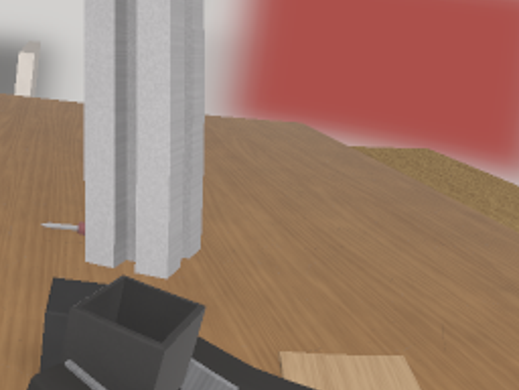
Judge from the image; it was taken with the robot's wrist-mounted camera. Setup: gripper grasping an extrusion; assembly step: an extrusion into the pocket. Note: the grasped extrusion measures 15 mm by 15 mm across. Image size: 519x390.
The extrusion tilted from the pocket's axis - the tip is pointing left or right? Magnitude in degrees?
right, 9.7 degrees
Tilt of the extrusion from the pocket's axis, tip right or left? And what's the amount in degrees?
right, 9.7 degrees
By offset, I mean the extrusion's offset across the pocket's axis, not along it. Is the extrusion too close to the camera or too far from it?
Too close
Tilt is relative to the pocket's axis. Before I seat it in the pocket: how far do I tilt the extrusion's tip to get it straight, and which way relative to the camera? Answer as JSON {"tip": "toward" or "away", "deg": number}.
{"tip": "away", "deg": 2.6}
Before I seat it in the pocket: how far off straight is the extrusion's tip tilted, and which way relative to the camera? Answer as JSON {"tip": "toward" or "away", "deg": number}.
{"tip": "toward", "deg": 2.6}
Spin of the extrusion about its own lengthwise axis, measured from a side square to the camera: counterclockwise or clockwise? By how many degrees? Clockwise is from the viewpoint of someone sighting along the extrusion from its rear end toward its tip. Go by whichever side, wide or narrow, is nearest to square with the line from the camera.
clockwise, 25.9 degrees
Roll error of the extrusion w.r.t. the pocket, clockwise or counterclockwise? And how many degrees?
counterclockwise, 0.8 degrees
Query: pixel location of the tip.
x=145, y=255
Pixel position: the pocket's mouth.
x=141, y=307
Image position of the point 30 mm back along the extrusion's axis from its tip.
x=146, y=84
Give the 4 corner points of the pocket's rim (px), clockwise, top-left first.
x=80, y=306, x=125, y=277, x=197, y=305, x=161, y=342
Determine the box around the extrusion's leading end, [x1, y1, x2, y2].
[85, 236, 200, 279]
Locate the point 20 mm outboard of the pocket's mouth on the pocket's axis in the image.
x=162, y=212
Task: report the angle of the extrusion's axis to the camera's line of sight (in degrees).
68.2 degrees
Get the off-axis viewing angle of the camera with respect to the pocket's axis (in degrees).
59.3 degrees
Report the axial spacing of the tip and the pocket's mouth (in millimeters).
12.5 mm
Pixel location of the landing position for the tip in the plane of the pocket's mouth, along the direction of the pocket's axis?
x=132, y=314
